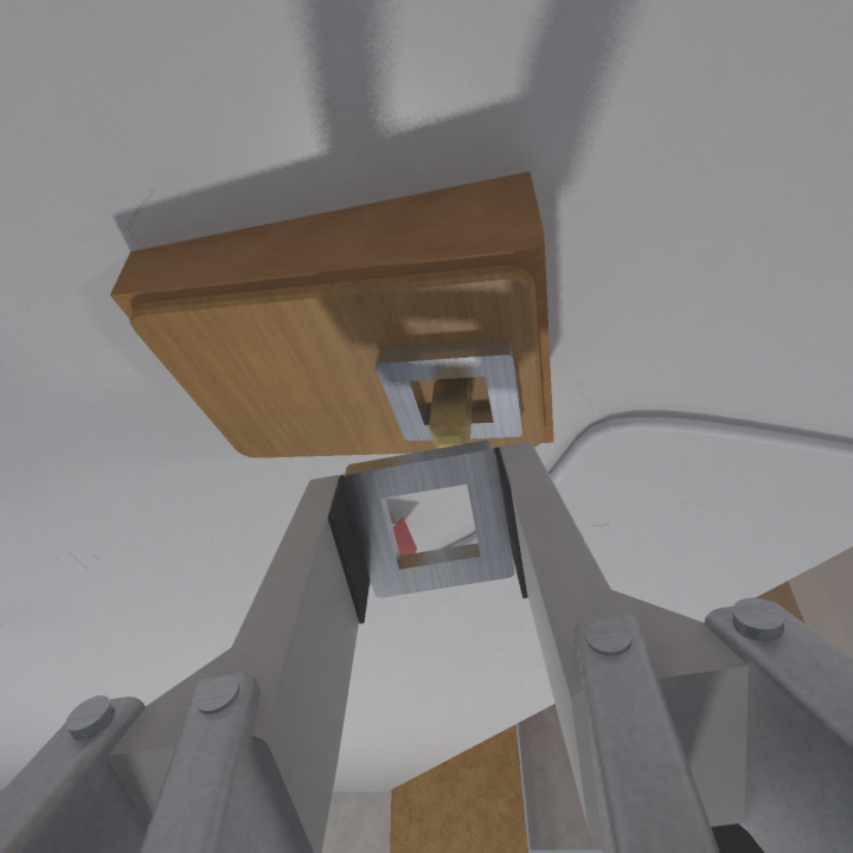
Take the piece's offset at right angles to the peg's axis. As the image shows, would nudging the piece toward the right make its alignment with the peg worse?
No
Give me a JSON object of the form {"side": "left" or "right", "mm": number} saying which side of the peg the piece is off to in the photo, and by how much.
{"side": "left", "mm": 2}
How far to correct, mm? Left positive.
-2 mm
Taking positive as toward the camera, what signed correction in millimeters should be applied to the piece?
+3 mm
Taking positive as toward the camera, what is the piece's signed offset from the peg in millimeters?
-3 mm
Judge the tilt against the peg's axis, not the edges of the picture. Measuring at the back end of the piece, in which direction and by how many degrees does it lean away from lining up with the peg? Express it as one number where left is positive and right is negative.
-4°
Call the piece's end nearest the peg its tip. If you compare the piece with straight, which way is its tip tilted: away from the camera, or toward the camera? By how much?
Away from the camera, 32 degrees
